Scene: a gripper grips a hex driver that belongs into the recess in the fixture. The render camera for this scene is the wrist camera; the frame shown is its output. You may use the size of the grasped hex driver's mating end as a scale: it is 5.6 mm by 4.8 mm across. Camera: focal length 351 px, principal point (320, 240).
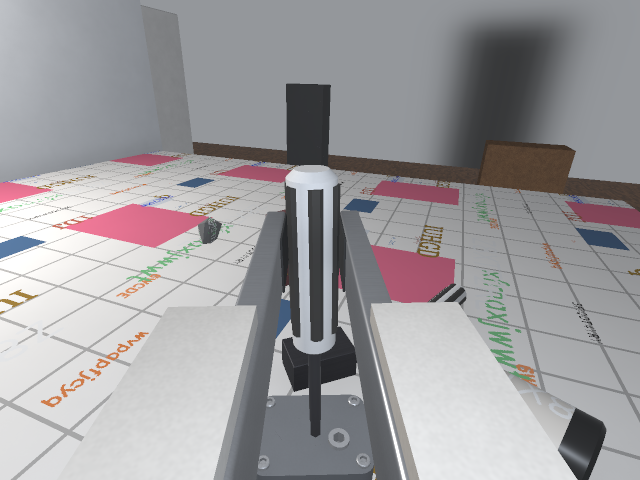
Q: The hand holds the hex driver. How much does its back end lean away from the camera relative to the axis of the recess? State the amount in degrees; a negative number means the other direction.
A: 0
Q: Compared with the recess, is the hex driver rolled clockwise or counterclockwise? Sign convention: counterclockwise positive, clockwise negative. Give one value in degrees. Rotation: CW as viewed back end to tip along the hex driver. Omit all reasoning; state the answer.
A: -1
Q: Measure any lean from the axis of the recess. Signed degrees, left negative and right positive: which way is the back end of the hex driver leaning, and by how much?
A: -2°
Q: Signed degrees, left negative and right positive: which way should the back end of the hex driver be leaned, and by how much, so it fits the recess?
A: +2°
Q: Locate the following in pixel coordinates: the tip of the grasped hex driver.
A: (315, 432)
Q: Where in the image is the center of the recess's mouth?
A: (338, 437)
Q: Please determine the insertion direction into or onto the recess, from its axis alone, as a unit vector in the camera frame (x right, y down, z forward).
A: [-0.03, 0.91, 0.40]
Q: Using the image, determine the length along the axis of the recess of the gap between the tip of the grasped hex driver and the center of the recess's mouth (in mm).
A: 1.9
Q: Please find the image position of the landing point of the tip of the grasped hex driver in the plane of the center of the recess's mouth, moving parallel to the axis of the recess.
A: (315, 435)
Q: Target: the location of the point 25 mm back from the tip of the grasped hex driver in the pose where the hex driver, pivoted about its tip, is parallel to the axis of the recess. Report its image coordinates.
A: (316, 395)
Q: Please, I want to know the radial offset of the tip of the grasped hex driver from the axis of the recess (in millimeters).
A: 11.8
